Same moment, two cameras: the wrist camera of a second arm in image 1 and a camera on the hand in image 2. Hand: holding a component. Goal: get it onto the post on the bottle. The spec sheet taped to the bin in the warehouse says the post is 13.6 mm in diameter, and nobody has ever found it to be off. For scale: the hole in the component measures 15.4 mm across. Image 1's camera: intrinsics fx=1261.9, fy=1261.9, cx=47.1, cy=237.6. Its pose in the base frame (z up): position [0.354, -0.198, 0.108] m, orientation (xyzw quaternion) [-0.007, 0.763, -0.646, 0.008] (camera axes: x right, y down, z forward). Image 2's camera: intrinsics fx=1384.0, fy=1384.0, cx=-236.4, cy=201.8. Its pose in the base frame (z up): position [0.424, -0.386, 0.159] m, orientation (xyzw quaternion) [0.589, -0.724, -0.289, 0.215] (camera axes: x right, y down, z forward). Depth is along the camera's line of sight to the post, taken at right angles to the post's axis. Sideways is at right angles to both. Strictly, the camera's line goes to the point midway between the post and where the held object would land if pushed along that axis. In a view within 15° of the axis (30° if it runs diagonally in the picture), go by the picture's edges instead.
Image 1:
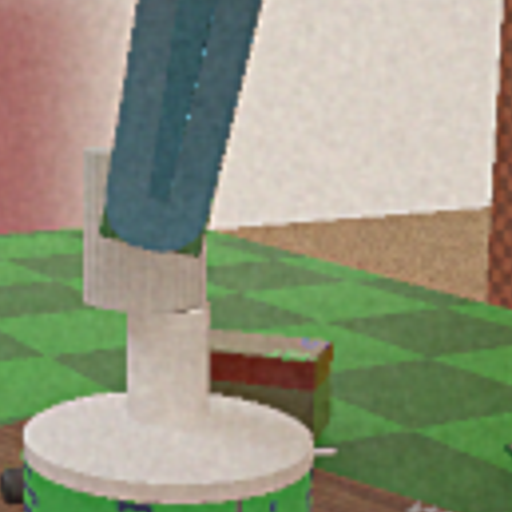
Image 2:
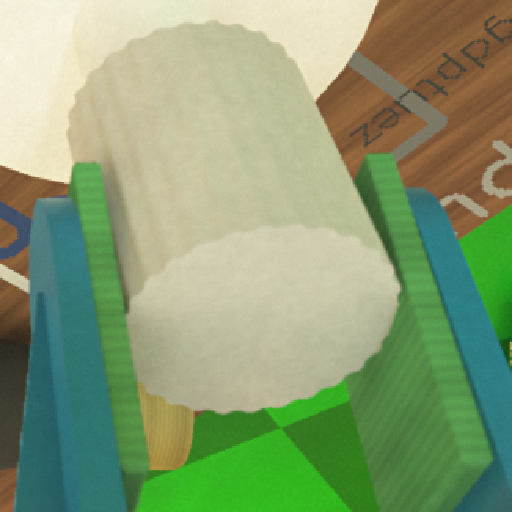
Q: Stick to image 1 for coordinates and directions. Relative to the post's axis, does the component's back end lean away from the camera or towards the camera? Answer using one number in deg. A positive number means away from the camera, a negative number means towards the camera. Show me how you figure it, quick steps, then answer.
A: If it were straight, the component would be seen about 78° from end-on
It's seen about 79° from end-on
Its back end leans 79 - 78 = 1° away from the camera, so its leading end points towards the camera
=> +1

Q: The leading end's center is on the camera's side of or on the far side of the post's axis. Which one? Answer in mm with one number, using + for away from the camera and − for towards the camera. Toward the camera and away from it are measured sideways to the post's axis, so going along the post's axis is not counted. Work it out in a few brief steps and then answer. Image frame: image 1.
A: Image 1: leading end at [144, 299], post at [168, 302]
Image 2: leading end at [183, 117], post at [177, 149]
Let g be the gap along the axis, d the offset away from image 1's camera, and s the offset to the right in image 1
s ≈ -4.0 mm
In image 1 it looks 0.4 mm out along the axis: 0.98 g + 0.21 d = 0.4
In image 2 it looks 1.3 mm across the axis (right is positive): 0.97 d - 0.25 s = 1.3
Solving: g = 0.3 mm, d = 0.3 mm
=> +0.3

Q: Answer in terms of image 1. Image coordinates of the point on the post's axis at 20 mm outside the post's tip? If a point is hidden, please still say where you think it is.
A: [169, 182]

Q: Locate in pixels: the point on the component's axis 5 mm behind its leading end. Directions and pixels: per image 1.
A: [144, 269]

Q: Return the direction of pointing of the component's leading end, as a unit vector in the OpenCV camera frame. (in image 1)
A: [0.00, 0.99, 0.14]

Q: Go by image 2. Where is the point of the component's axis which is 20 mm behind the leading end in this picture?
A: [241, 279]

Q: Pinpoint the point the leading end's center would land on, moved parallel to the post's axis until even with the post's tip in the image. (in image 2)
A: [183, 114]

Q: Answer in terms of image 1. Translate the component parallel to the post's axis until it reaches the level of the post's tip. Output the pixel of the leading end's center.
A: [144, 302]
